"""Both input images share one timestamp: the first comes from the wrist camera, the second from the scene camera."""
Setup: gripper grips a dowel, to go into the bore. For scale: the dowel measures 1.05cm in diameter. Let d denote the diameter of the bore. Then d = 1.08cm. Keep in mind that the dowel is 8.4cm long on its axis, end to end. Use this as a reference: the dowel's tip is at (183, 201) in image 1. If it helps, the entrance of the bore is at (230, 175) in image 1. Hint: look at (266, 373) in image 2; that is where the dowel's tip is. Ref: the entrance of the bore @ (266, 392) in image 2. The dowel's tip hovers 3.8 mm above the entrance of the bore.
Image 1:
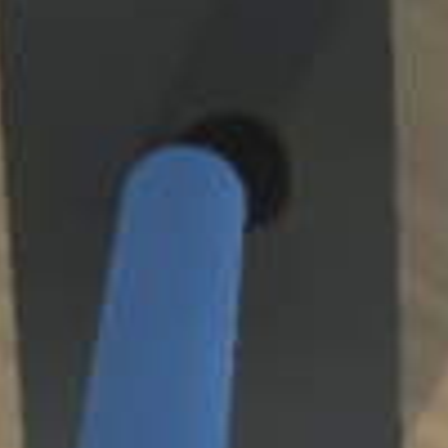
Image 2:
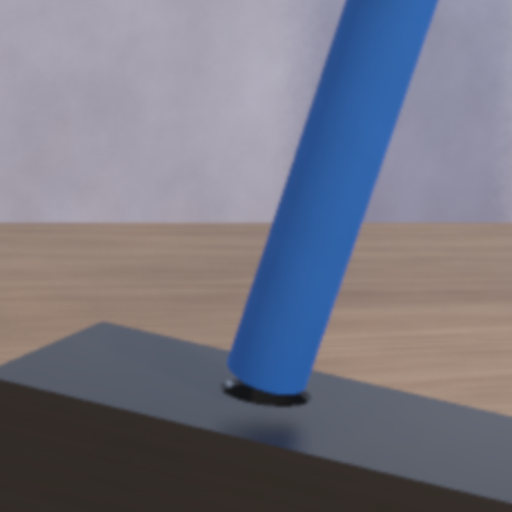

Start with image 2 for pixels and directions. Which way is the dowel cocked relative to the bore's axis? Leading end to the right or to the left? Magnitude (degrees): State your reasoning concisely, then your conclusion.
Leading end at (266, 373)
30 mm back along its center line: (338, 160)
If it were straight, that would be at (298, 141)
The difference has a component of 41.6 px to the right
At about 8.16 px/mm, that's 41.6 / 8.16 = 5.1 mm
Its tail end leans asin(5.1 / 30) = 10° that way, so its leading end points to the left
Final answer: 10 degrees left
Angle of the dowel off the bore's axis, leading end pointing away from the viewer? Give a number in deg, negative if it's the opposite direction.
9
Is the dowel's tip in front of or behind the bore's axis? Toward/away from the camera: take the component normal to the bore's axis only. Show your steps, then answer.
Image 2: leading end at (266, 373), bore at (266, 392)
Image 1: leading end at (183, 201), bore at (230, 175)
Let g be the gap along the axis, d the offset away from image 2's camera, and s the offset to the right in image 2
s ≈ -0.2 mm
In image 2 it looks 2.4 mm out along the axis: 0.96 g + 0.28 d = 2.4
In image 1 it looks -4.4 mm across the axis (right is positive): 0.98 d + 0.2 s = -4.4
Solving: g = 3.8 mm, d = -4.4 mm
Final answer: In front
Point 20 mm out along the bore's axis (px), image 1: (240, 226)
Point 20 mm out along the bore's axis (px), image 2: (286, 242)
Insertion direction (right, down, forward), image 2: [-0.15, 0.96, 0.22]
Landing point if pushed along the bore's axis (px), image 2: (262, 402)
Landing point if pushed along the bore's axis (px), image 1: (182, 192)
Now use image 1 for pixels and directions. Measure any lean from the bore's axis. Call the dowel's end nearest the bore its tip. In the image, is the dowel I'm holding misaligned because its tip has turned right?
Yes
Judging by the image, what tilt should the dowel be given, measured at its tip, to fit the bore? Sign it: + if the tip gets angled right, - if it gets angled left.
-4°
